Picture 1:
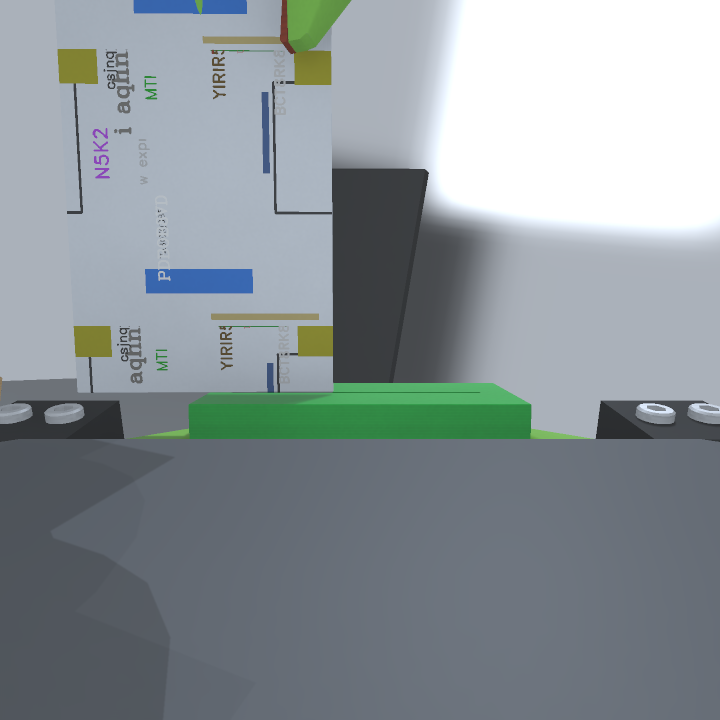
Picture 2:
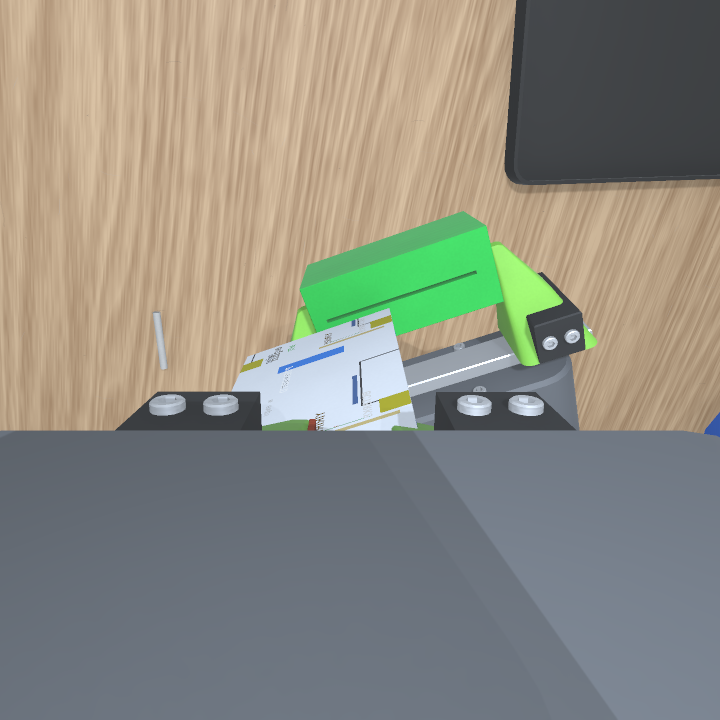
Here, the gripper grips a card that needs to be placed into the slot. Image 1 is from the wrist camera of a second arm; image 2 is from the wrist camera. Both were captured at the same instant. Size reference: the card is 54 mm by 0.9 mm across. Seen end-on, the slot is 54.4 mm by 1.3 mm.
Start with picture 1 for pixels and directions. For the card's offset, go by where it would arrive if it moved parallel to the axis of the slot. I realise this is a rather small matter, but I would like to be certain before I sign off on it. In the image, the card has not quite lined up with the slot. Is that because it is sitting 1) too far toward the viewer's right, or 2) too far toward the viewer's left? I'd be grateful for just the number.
2
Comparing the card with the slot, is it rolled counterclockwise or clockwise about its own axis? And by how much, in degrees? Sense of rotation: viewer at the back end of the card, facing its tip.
1° counterclockwise
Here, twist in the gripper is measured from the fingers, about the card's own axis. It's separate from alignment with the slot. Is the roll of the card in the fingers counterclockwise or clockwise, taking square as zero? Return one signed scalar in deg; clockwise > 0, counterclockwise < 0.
-20
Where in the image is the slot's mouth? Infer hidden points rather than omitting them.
(356, 392)
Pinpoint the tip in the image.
(206, 392)
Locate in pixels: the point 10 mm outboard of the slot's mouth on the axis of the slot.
(356, 346)
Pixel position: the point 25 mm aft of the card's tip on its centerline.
(202, 273)
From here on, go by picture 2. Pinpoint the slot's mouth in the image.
(400, 297)
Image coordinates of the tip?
(317, 333)
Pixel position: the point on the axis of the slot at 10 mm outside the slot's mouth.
(403, 306)
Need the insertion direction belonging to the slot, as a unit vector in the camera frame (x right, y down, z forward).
[-0.02, -0.41, 0.91]
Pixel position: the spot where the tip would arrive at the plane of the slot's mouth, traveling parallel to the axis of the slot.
(317, 333)
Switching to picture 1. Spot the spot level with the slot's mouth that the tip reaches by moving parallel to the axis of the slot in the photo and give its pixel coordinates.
(206, 394)
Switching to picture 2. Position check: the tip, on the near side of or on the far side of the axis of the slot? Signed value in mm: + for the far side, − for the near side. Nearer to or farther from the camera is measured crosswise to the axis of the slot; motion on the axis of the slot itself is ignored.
11.7
